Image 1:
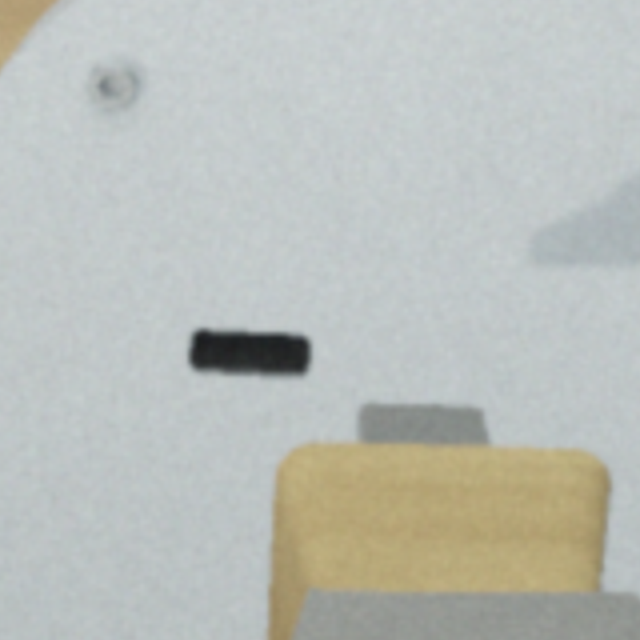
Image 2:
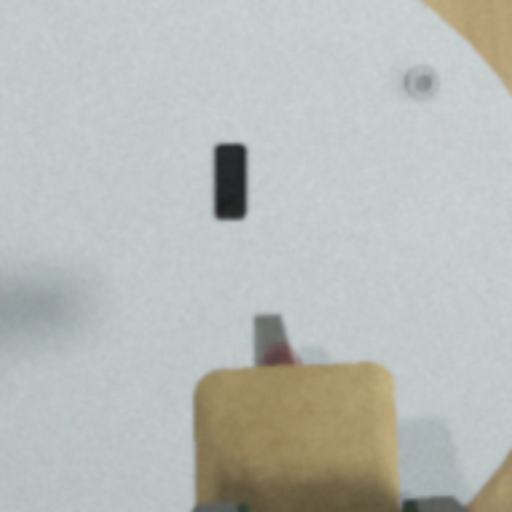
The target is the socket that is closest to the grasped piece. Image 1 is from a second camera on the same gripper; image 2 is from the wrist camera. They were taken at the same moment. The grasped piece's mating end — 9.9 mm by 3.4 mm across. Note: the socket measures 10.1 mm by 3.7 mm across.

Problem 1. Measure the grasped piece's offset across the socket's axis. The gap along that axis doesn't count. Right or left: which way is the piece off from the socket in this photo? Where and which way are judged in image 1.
It's off to the right.

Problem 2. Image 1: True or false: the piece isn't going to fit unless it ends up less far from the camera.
False

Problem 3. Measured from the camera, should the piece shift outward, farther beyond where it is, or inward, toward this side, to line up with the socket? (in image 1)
Outward

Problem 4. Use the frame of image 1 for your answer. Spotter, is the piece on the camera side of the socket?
Yes
